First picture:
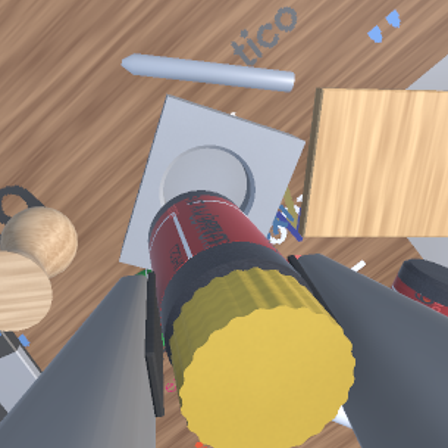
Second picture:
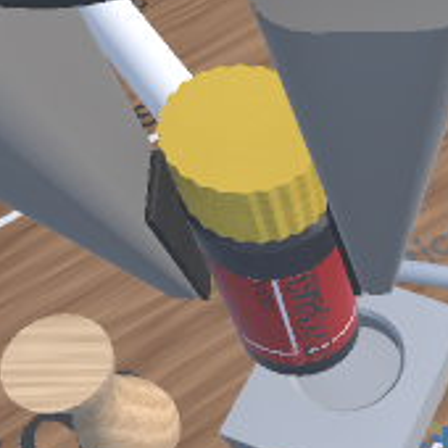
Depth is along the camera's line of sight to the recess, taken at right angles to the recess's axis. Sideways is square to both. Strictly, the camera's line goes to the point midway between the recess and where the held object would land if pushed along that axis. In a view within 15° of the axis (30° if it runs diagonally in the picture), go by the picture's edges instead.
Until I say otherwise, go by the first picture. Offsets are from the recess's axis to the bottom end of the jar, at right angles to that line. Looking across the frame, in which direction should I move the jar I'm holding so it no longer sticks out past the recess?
To the right.
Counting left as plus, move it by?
-7.2 mm
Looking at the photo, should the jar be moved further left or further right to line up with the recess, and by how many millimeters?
Further right, 7.2 mm
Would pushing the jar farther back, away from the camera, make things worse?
Yes
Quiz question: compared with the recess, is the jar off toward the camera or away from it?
Away from it
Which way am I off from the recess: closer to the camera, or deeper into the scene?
Deeper into the scene.
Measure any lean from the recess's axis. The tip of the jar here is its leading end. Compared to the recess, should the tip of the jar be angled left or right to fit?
Right.
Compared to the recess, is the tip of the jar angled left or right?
Left.
